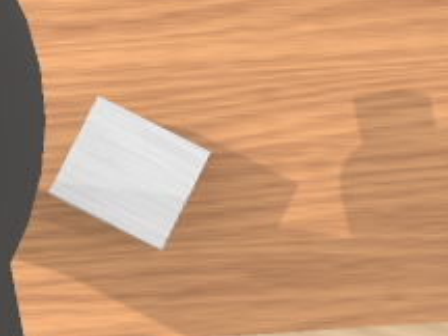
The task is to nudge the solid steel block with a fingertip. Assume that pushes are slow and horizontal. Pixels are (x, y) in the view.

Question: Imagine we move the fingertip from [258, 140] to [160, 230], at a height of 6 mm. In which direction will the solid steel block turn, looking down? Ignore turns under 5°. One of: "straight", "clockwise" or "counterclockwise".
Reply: clockwise
